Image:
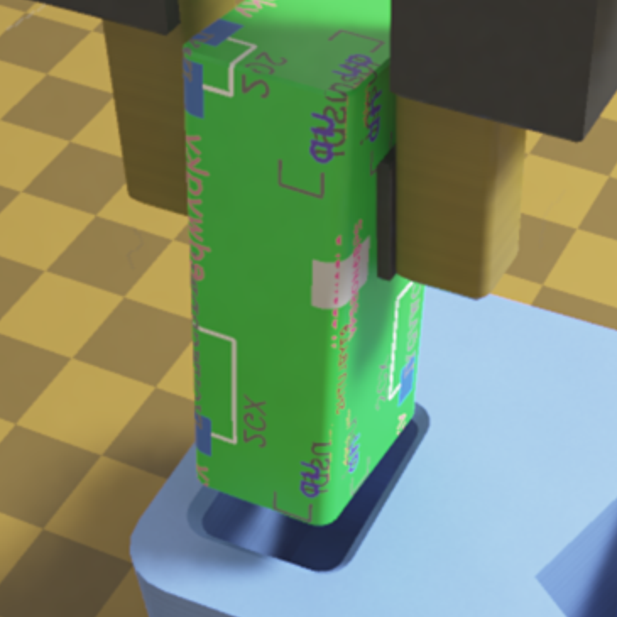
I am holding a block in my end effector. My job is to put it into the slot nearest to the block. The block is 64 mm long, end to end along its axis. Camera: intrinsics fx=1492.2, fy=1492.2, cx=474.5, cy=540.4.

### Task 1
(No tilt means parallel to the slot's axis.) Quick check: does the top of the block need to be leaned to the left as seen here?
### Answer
Yes.
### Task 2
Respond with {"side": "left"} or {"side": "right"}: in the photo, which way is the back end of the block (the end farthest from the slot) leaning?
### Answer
{"side": "right"}
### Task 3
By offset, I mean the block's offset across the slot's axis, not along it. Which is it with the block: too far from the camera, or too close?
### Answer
Too close to the camera, 1.0 mm.
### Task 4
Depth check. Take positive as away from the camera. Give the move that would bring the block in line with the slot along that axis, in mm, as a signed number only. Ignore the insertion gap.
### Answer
+1.0
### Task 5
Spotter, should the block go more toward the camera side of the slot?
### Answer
No
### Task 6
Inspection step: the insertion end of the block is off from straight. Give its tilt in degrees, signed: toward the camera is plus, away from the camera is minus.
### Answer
8.3°
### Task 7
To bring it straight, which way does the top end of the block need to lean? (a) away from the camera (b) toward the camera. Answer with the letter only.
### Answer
b
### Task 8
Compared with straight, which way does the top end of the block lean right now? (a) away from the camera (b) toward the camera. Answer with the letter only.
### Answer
a
